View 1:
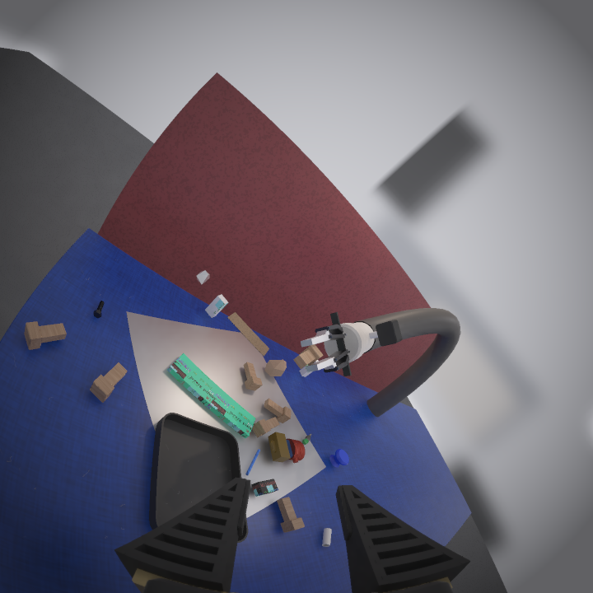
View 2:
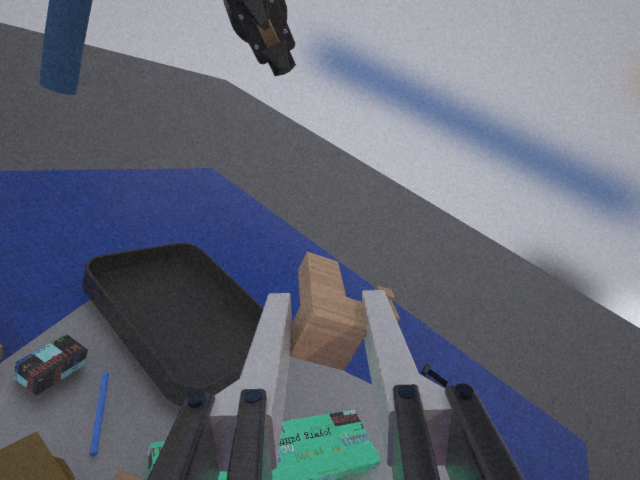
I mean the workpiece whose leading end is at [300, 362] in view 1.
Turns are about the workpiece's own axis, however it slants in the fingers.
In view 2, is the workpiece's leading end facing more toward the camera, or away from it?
away

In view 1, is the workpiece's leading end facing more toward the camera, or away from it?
toward

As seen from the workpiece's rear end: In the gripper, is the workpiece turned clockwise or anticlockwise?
clockwise
